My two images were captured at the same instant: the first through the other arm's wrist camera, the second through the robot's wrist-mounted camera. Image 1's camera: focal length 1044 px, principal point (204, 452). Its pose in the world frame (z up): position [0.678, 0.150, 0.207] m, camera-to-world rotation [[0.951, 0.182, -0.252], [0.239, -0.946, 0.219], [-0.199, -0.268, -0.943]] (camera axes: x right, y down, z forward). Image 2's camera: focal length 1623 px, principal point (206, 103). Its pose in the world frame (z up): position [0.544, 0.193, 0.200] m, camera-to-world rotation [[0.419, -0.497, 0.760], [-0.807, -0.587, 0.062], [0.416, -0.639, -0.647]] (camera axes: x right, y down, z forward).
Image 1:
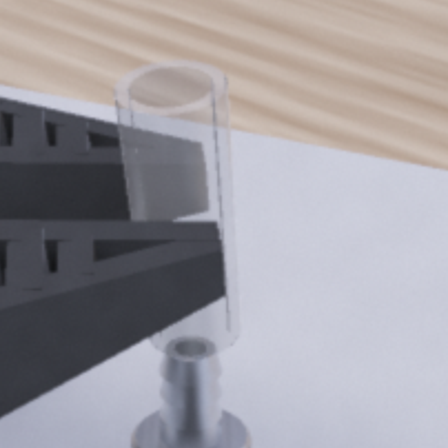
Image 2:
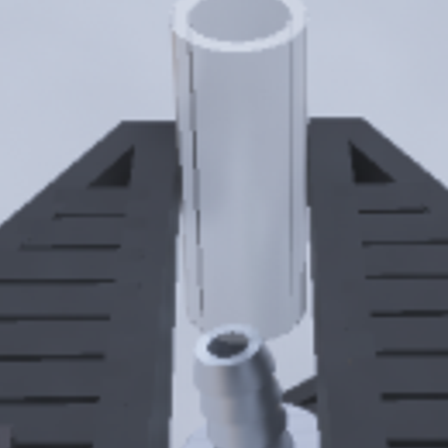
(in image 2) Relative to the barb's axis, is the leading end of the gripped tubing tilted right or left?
Left

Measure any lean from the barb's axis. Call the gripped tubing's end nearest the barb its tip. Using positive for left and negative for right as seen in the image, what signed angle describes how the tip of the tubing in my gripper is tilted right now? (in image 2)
9°
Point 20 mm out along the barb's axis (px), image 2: (182, 152)
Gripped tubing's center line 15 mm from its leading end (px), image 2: (242, 165)
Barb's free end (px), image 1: (190, 348)
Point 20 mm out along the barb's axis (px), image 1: (189, 184)
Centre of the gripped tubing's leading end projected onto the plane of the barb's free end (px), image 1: (194, 358)
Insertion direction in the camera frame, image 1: [0.00, 0.81, 0.59]
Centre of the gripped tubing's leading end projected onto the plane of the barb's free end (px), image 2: (253, 339)
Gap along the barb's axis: 3.7 mm
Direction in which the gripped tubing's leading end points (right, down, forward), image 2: [0.03, 0.84, 0.55]
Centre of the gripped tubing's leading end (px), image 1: (194, 329)

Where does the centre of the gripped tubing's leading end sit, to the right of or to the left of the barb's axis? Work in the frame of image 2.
Right

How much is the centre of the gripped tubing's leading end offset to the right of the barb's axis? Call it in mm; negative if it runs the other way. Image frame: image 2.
2.3
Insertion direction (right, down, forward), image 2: [0.20, 0.87, 0.46]
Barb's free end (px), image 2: (228, 344)

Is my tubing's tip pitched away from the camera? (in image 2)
Yes.

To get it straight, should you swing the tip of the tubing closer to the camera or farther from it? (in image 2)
closer
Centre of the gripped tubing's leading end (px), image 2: (245, 305)
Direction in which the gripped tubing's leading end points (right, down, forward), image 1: [0.07, 0.69, 0.72]

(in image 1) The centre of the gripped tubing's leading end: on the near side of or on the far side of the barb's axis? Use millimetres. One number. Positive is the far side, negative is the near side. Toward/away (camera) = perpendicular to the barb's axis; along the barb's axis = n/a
-2.3

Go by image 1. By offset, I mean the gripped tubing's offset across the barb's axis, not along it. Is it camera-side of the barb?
Yes.
